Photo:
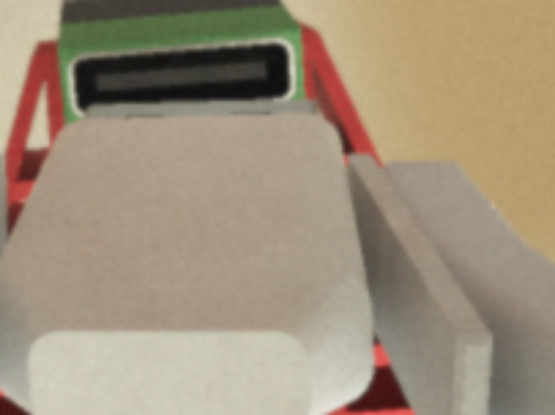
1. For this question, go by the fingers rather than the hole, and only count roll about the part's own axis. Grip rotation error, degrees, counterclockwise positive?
+4°
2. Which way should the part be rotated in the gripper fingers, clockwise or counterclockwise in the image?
Clockwise
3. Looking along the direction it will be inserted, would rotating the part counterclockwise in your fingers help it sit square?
No
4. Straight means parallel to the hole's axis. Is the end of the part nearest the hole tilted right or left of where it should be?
right
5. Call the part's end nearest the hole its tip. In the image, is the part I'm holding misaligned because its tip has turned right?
Yes
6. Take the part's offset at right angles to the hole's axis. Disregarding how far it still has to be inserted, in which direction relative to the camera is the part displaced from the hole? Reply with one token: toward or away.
away
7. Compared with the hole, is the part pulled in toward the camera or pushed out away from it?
Pushed out
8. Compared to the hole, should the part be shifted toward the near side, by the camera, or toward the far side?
Toward the near side, 2 mm.
